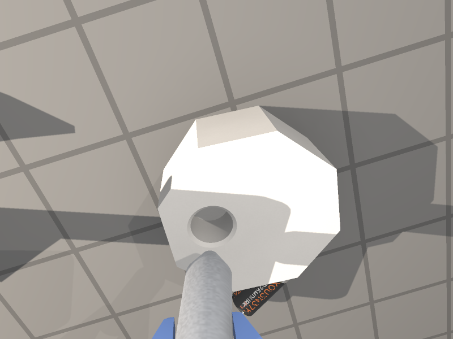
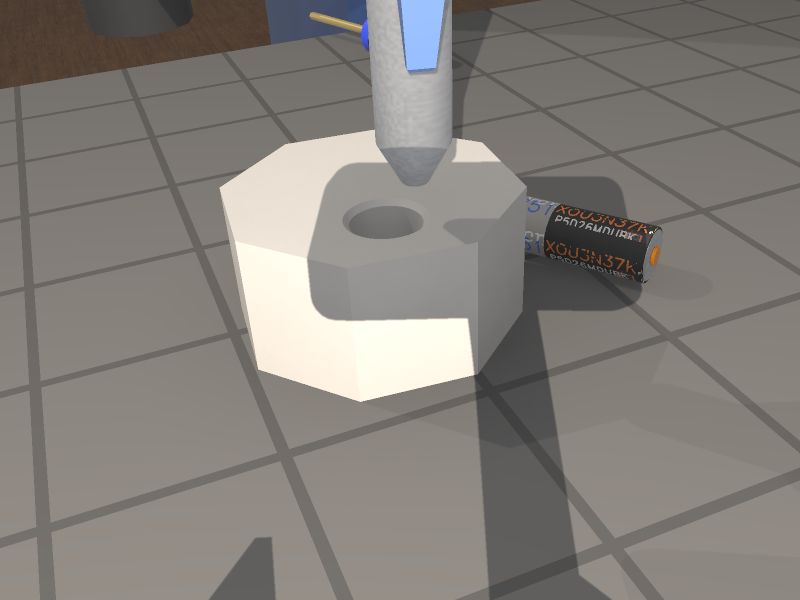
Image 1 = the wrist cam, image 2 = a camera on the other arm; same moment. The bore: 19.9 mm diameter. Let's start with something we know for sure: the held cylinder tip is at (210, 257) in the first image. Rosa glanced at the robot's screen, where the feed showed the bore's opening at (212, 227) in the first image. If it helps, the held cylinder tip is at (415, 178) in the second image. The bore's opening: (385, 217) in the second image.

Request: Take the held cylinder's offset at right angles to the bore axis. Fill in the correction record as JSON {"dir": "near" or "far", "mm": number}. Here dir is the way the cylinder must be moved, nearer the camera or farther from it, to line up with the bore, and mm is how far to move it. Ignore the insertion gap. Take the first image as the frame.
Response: {"dir": "near", "mm": 7.9}
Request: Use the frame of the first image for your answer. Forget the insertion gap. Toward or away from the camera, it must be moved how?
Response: Toward the camera
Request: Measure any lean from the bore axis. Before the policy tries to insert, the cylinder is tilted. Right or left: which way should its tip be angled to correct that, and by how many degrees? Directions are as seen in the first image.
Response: Left, 6 degrees
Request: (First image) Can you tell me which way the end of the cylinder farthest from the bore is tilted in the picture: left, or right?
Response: Left
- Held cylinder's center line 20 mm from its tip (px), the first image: (207, 290)
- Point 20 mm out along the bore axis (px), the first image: (215, 255)
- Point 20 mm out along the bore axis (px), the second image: (381, 147)
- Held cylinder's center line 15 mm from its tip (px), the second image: (413, 125)
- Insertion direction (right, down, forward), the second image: [0.05, 0.83, 0.55]
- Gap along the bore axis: 11.3 mm
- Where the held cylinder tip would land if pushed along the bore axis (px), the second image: (416, 217)
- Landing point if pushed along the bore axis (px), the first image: (208, 241)
